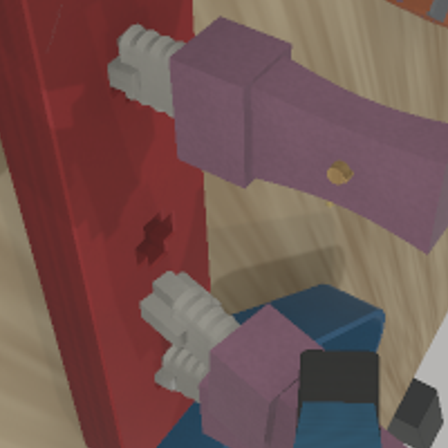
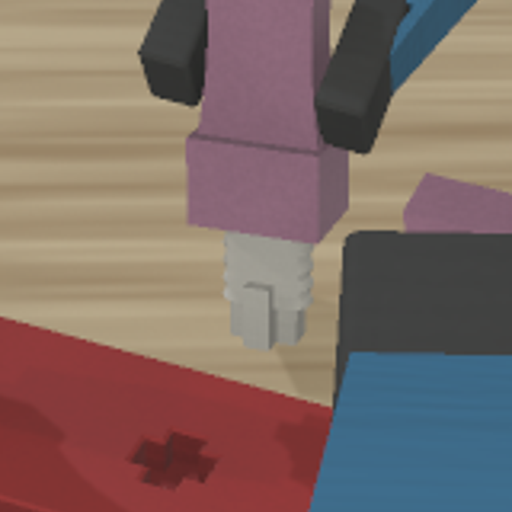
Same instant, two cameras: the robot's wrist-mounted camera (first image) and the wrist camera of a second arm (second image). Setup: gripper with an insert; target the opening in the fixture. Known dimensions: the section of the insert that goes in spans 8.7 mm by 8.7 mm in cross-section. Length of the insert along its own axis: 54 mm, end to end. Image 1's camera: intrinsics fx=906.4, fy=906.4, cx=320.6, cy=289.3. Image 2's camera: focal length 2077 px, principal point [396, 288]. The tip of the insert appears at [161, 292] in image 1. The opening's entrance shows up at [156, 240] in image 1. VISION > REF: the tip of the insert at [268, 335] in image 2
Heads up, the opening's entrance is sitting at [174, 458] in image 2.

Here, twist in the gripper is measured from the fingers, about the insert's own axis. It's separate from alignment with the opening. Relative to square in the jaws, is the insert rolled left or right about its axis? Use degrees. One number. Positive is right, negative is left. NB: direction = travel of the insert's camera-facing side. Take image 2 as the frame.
-1

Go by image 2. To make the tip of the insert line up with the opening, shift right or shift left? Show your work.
Tip at [268, 335], opening at [174, 458]
Gap along the axis ≈ 11.8 mm
Pushed straight in, it lands at [265, 406]
Its miss has a component of 91.0 px right
Scale that way ≈ 7.93 px/mm
Offset = 91.0 / 7.93 = 11.5 mm
=> left

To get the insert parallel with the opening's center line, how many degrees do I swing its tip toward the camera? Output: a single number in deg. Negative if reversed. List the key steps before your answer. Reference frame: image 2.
Tip at [268, 335]
30 mm back along its center line: [268, 110]
If it were straight, that would be at [274, 135]
The difference has a component of 30.8 px away from the camera
At about 4.7 px/mm, that's 30.8 / 4.7 = 6.6 mm
Its tail end leans asin(6.6 / 30) = 13° that way, so its tip points toward the camera
=> -13

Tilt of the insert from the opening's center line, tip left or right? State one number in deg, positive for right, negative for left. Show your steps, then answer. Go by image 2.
Tip at [268, 335]
30 mm back along its center line: [268, 110]
If it were straight, that would be at [274, 135]
The difference has a component of 5.3 px left
At about 8.51 px/mm, that's 5.3 / 8.51 = 0.6 mm
Its tail end leans asin(0.6 / 30) = 1° that way, so its tip points right
=> +1

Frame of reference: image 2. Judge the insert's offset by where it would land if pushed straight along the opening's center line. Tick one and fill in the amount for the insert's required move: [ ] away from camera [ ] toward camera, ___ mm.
Toward camera, 10.0 mm

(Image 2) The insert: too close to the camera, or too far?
Too far
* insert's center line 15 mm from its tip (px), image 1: [231, 353]
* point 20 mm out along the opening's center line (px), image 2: [173, 333]
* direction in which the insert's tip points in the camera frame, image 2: [-0.03, 0.90, 0.43]
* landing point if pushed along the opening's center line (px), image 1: [99, 261]

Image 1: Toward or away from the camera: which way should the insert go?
Away from the camera

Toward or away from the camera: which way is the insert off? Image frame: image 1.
Toward the camera
